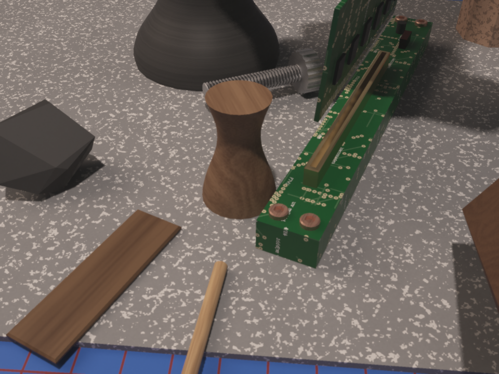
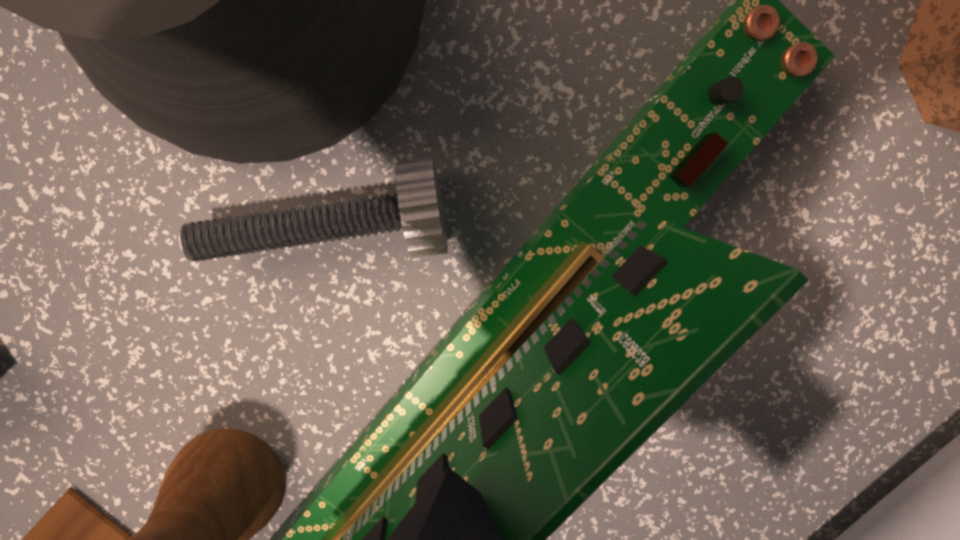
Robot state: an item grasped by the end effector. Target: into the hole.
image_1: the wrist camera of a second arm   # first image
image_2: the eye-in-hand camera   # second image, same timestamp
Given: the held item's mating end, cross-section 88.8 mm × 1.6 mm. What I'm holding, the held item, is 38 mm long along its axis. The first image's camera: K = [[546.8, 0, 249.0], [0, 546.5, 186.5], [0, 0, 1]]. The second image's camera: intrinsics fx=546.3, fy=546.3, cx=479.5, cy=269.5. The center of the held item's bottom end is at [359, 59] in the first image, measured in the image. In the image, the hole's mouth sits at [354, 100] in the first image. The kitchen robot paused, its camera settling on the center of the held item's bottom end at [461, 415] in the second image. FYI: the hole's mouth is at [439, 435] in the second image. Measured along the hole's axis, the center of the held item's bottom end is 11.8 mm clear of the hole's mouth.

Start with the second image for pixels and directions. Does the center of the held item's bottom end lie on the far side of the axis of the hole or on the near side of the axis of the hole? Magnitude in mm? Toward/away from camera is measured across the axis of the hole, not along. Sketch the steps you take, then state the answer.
The second image: leading end at [461, 415], hole at [439, 435]
The first image: leading end at [359, 59], hole at [354, 100]
Let g be the gap along the axis, d the offset away from the second image's camera, and s the offset to the right in the second image
s ≈ 3.8 mm
In the second image it looks -3.6 mm out along the axis: 0.42 g + 0.91 d - 0.04 s = -3.6
In the first image it looks 15.3 mm out along the axis: 0.86 g - 0.46 d + 0.2 s = 15.3
Solving: g = 11.9 mm, d = -9.3 mm
So: 9.3 mm to the near side
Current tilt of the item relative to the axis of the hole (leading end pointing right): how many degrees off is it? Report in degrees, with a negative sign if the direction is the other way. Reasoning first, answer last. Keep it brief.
Leading end at [461, 415]
10 mm back along its center line: [463, 447]
If it were straight, that would be at [461, 442]
The difference has a component of 2.9 px right
At about 6.67 px/mm, that's 2.9 / 6.67 = 0.4 mm
Its back end leans asin(0.4 / 10) = 2° that way, so its leading end points left
So: -2
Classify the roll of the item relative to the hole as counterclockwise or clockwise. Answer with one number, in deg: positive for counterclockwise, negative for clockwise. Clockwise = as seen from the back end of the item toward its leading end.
-1
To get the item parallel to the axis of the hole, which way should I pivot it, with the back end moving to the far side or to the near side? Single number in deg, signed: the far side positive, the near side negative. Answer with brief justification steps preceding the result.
If it were straight, the item would be seen about 23° from end-on
It's seen about 28° from end-on
Its back end leans 28 - 23 = 5° to the far side, so its leading end points to the near side
So: -5
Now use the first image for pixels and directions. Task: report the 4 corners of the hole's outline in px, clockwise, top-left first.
[380, 53], [385, 54], [317, 164], [311, 162]
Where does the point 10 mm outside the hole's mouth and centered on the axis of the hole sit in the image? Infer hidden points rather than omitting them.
[357, 76]
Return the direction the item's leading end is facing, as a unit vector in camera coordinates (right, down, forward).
[-0.07, 0.71, 0.70]
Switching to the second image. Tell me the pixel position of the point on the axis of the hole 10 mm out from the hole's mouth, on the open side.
[436, 460]
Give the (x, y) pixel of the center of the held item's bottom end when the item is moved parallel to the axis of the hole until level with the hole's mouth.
[462, 389]
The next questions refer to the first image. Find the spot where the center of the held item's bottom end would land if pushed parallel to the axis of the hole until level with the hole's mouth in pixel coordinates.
[355, 87]
